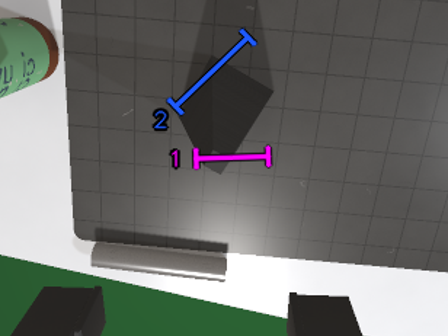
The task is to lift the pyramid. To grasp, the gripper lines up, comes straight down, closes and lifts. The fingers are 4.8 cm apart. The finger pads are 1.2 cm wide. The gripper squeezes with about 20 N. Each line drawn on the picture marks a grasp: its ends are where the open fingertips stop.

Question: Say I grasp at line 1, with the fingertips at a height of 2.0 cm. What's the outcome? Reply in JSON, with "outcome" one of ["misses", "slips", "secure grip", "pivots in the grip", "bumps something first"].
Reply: {"outcome": "slips"}
